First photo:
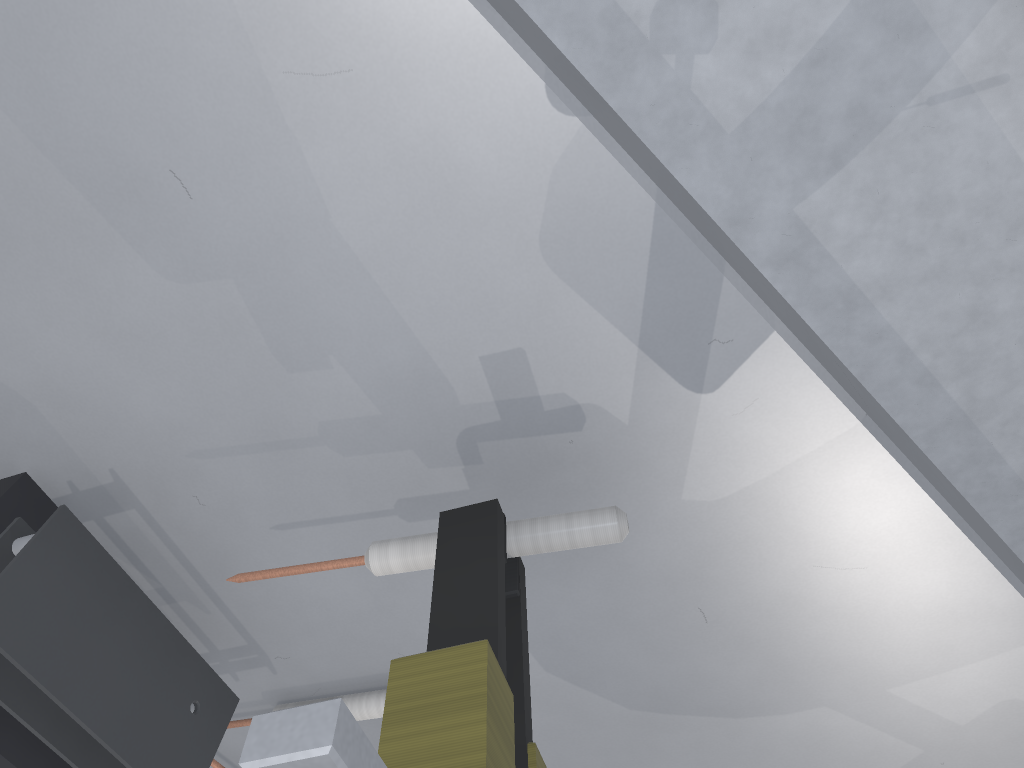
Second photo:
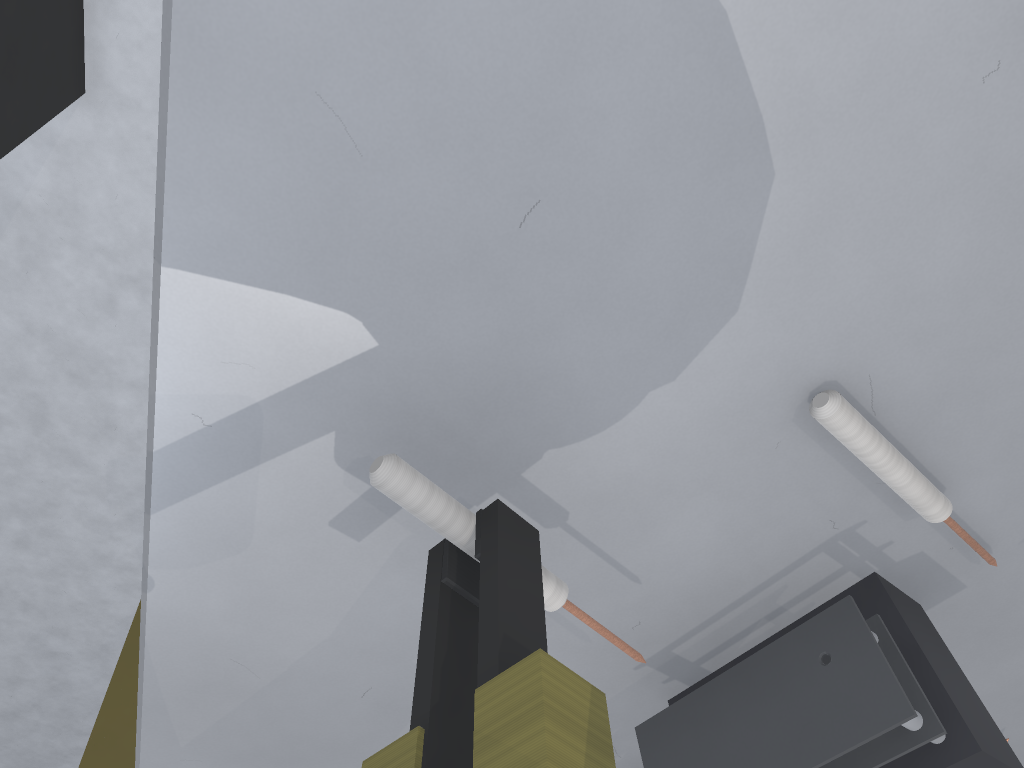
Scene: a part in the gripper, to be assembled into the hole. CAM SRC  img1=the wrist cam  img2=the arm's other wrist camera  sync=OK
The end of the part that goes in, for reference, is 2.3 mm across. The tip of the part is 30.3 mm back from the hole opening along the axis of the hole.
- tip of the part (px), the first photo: (226, 580)
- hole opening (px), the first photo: (195, 707)
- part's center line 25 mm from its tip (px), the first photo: (319, 566)
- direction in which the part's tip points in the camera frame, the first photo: [-0.97, 0.17, 0.17]
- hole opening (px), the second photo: (825, 658)
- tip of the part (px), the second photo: (645, 662)
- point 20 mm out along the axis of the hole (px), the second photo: (781, 633)
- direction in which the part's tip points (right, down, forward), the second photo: [0.65, 0.59, 0.47]
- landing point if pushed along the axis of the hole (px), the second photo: (714, 696)
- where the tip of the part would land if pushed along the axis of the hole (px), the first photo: (130, 601)

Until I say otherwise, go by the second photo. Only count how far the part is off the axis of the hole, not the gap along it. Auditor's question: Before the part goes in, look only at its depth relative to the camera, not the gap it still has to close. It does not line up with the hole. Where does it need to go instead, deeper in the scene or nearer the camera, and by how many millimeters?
Nearer the camera, 27.7 mm

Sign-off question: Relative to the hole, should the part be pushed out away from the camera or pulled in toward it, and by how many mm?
In toward the camera, 27.7 mm

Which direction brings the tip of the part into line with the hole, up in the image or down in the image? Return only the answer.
up

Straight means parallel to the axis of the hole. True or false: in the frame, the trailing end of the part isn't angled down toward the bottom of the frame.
True

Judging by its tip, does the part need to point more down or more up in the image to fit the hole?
up

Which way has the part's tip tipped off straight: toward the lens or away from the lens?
Away from the lens, by 3°.

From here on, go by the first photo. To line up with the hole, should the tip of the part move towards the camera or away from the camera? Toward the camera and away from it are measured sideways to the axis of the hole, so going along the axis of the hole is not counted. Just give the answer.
away

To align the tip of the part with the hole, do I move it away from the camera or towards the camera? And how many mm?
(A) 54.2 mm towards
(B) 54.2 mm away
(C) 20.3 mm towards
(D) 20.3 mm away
D
